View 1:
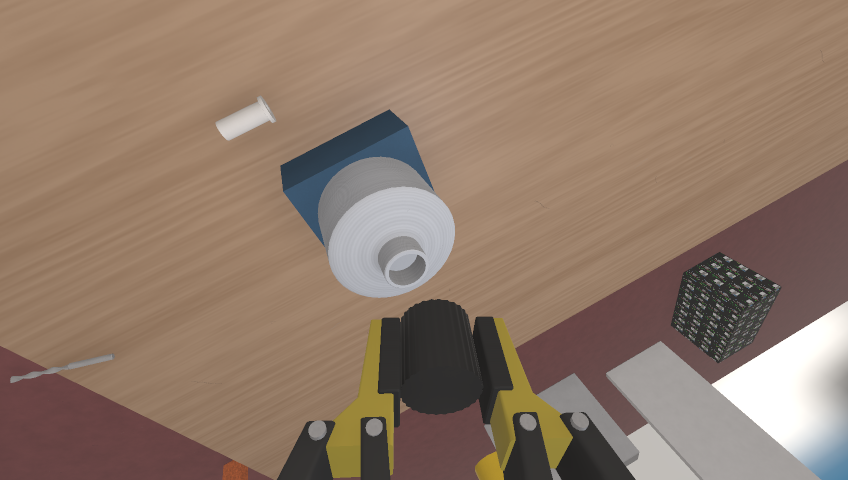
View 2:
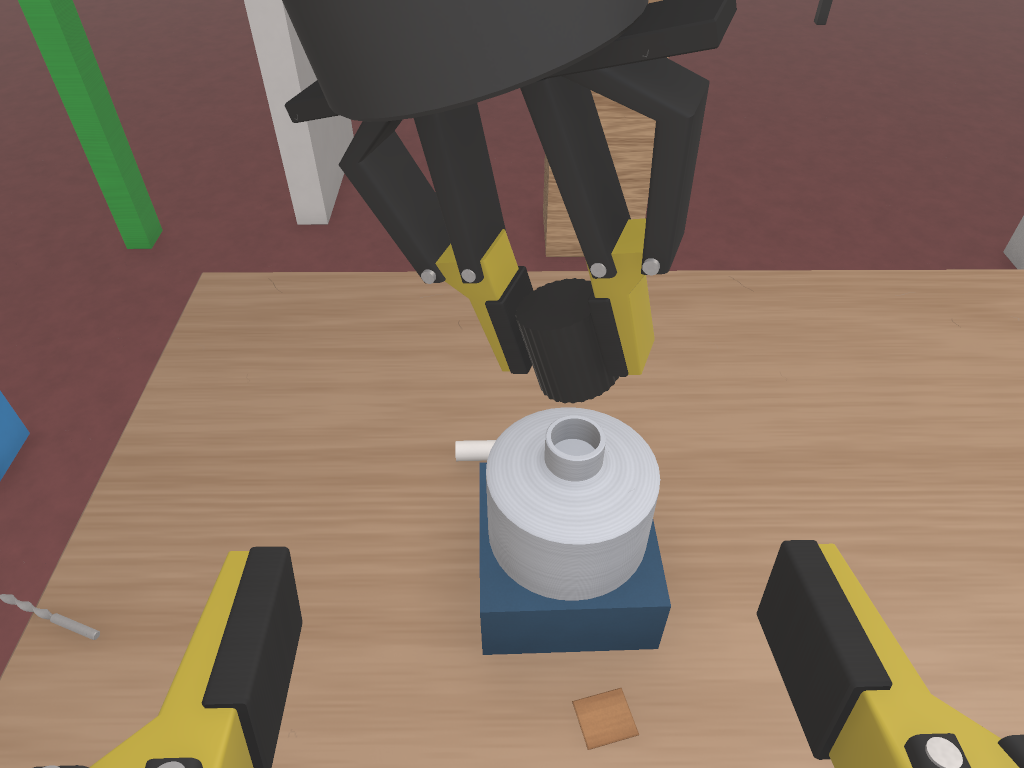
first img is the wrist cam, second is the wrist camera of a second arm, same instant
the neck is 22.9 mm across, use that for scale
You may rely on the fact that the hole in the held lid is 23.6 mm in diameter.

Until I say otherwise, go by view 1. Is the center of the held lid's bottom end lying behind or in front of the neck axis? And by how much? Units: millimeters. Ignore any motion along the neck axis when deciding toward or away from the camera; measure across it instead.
2 mm behind
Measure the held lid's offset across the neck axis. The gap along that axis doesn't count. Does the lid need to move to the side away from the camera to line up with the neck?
No
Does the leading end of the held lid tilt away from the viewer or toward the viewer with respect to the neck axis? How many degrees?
6.2° away
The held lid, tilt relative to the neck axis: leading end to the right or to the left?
right
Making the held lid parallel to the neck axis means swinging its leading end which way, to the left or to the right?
left
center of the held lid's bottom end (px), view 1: (434, 324)
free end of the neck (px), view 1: (407, 270)
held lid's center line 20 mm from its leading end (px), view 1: (438, 366)
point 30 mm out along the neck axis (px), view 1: (430, 313)
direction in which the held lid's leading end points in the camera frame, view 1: [-0.06, -0.57, 0.82]
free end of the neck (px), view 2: (575, 436)
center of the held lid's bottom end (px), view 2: (579, 375)
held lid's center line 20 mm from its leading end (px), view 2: (565, 328)
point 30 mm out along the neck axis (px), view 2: (580, 379)
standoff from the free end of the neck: 34 mm
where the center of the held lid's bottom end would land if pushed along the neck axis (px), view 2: (574, 441)
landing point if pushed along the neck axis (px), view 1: (407, 273)
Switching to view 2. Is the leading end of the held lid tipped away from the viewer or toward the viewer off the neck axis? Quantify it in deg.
3.7° toward
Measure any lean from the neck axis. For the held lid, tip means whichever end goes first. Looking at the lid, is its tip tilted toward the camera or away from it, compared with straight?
toward
